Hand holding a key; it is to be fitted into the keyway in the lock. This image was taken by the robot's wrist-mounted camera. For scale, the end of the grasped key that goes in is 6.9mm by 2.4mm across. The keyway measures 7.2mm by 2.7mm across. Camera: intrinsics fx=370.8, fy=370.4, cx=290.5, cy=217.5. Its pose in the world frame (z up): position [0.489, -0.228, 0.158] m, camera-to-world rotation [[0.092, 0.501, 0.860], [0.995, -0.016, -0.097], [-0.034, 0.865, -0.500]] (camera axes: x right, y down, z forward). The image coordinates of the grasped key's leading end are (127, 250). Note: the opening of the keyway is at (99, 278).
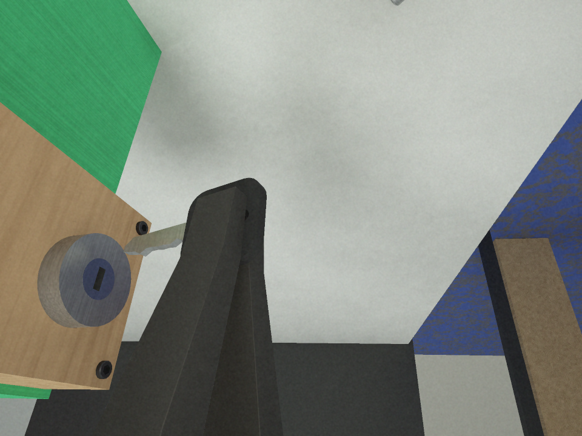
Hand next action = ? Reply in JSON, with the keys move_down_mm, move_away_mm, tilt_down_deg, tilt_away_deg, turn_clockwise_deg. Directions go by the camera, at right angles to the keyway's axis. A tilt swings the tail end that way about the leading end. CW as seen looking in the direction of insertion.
{"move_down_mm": 8.0, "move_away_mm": -3.8, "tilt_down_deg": 6, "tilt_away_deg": 10, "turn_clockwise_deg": 0}

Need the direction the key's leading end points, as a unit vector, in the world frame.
[0.39, -0.92, 0.01]

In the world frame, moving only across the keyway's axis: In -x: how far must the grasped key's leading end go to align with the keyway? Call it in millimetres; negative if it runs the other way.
-0.2

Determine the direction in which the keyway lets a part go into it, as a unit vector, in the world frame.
[0.20, -0.98, 0.00]

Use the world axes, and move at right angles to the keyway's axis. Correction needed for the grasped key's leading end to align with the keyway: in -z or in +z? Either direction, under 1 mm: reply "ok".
+z
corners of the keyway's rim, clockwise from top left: (99, 266), (105, 269), (98, 291), (92, 288)
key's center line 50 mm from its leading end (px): (260, 215)
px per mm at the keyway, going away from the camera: 2.5
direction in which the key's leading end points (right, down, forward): [-0.88, 0.22, 0.42]
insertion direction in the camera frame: [-0.96, 0.12, 0.27]
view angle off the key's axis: 41°
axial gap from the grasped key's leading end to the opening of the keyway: 7.9 mm
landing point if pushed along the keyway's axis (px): (106, 252)
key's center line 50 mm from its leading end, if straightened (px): (275, 234)
